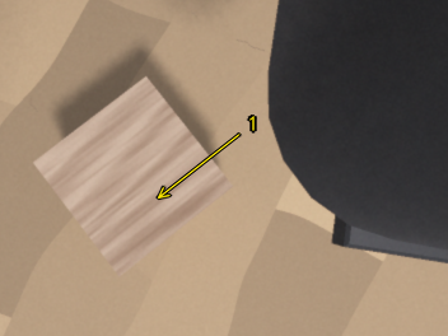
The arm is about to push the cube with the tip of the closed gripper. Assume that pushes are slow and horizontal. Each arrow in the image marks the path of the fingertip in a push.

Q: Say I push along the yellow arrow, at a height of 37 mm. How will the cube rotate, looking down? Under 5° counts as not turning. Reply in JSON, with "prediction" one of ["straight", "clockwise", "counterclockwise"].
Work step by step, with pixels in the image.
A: The push goes from [239, 134] to [158, 197].
In the image, it goes mostly left.
The center of mass is at [142, 178].
The push's line passes below the center of mass.
Pushing left, below the center of mass, turns it clockwise.
Answer: {"prediction": "clockwise"}
